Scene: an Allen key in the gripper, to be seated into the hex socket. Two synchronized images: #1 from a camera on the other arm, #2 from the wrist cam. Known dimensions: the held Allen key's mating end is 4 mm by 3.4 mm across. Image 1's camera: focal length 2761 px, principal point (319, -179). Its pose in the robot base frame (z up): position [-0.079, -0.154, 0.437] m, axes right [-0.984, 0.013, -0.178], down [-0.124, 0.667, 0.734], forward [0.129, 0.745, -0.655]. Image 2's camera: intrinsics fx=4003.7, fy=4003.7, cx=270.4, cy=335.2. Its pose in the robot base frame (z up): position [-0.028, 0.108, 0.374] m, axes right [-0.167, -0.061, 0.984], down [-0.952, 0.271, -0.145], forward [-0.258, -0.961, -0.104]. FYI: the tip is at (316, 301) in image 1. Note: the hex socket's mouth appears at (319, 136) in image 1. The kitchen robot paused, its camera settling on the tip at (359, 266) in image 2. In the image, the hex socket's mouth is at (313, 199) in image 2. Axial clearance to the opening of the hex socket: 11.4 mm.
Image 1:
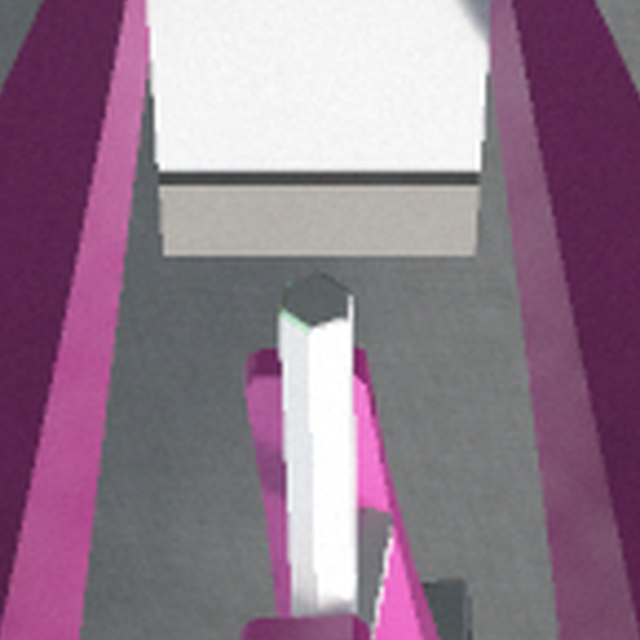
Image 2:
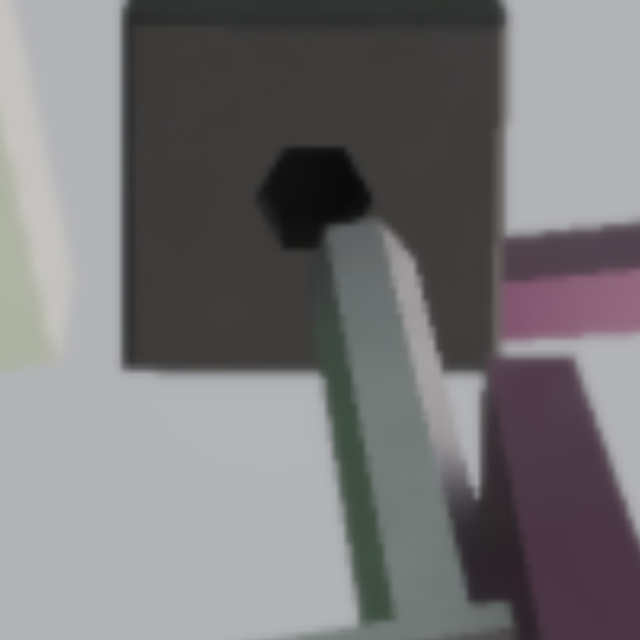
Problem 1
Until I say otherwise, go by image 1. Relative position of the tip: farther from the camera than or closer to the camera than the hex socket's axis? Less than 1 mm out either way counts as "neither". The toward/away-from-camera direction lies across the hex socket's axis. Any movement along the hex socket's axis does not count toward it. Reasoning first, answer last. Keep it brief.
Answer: Image 1: tip at (316, 301), hex socket at (319, 136)
Image 2: tip at (359, 266), hex socket at (313, 199)
Let g be the gap along the axis, d the offset away from image 1's camera, and s the offset to the right in image 1
s ≈ -0.2 mm
In image 1 it looks 8.4 mm out along the axis: 0.64 g - 0.77 d = 8.4
In image 2 it looks 1.4 mm across the axis (right is positive): -0.99 d - 0.12 s = 1.4
Solving: g = 11.5 mm, d = -1.4 mm
=> closer
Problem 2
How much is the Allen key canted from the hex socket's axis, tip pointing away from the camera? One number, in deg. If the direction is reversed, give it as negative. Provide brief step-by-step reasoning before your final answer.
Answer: Tip at (316, 301)
20 mm back along its center line: (322, 521)
If it were straight, that would be at (316, 515)
The difference has a component of 6.0 px closer to the camera
At about 15.64 px/mm, that's 6.0 / 15.64 = 0.4 mm
Its tail end leans asin(0.4 / 20) = 1° that way, so its tip points farther from the camera
=> 1
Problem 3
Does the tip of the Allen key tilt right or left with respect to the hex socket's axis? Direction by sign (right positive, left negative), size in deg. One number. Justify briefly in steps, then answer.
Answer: Tip at (316, 301)
20 mm back along its center line: (322, 521)
If it were straight, that would be at (316, 515)
The difference has a component of 6.0 px right
At about 17.87 px/mm, that's 6.0 / 17.87 = 0.3 mm
Its tail end leans asin(0.3 / 20) = 1° that way, so its tip points left
=> -1
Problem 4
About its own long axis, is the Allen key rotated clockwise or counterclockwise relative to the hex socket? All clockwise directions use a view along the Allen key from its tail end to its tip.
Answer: counterclockwise
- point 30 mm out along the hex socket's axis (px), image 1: (319, 480)
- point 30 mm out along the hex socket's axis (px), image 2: (335, 412)
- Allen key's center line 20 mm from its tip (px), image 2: (392, 430)
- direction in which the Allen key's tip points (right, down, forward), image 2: [-0.03, -0.28, 0.96]
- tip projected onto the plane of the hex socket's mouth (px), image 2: (349, 195)
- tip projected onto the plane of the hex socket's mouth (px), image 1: (315, 158)
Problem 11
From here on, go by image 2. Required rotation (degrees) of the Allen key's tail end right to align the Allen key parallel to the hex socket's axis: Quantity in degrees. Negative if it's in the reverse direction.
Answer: -1
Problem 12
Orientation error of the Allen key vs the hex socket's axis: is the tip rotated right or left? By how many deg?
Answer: 1° left
